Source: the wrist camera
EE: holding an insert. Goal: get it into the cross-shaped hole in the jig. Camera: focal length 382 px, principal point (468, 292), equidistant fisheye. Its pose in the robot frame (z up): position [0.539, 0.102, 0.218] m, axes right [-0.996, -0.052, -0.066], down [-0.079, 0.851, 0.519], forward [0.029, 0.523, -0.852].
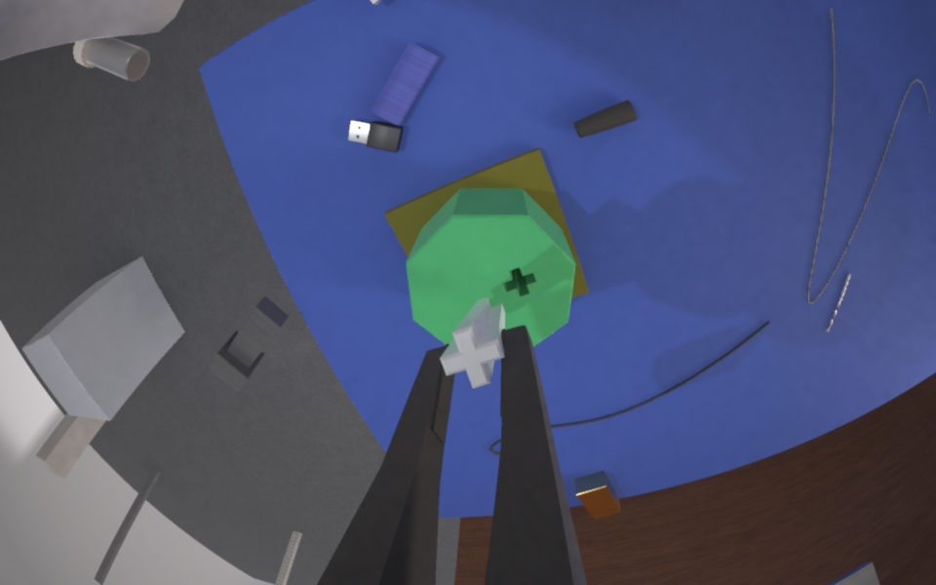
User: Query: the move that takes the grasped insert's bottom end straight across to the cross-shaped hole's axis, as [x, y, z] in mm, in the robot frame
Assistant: [-14.3, -10.9, 0.0]
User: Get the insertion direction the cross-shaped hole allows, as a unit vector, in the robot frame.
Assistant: [0.00, 0.00, -1.00]
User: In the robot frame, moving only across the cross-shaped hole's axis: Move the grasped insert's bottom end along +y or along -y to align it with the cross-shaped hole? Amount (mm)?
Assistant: -y, 10.9 mm
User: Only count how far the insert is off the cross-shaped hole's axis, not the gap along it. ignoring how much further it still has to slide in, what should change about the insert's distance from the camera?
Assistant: make it closer
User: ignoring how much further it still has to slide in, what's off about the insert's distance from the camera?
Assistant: it's too far
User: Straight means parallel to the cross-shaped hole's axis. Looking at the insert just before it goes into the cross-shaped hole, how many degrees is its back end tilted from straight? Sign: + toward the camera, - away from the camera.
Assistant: +27°
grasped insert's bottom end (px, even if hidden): (488, 313)
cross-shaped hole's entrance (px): (519, 282)
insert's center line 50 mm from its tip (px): (481, 331)
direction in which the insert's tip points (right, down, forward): [0.10, -0.07, 0.99]
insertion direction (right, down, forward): [0.07, -0.52, 0.85]
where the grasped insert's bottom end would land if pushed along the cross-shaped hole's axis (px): (488, 298)
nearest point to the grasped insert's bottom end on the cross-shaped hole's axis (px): (521, 296)
